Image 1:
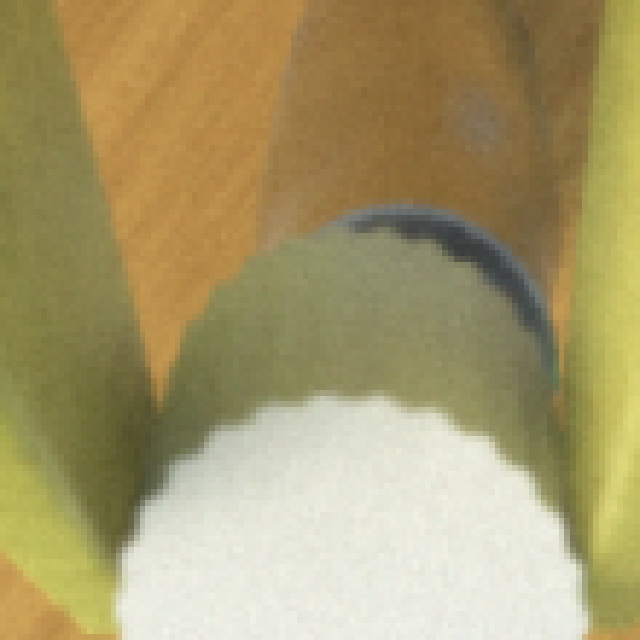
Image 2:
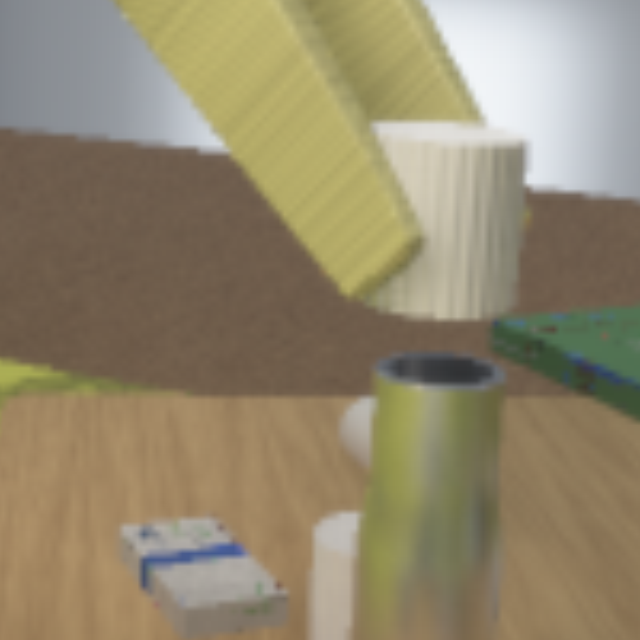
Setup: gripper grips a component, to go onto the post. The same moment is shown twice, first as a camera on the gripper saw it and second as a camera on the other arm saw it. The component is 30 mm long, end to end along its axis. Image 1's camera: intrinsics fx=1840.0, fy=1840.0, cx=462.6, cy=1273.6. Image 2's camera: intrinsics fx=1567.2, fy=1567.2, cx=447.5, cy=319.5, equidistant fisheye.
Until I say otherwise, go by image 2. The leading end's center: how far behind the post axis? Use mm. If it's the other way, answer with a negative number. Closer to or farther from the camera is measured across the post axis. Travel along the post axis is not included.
-2.3

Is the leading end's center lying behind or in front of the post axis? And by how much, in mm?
in front, 2.3 mm
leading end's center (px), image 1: (361, 443)
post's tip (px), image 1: (404, 378)
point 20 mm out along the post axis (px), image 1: (401, 482)
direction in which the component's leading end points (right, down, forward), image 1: [-0.02, -0.71, 0.70]
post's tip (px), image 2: (440, 369)
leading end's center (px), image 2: (435, 299)
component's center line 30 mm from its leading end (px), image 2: (448, 132)
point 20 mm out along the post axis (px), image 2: (448, 262)
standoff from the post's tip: 13.6 mm
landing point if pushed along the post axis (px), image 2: (430, 372)
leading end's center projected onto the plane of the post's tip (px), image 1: (366, 376)
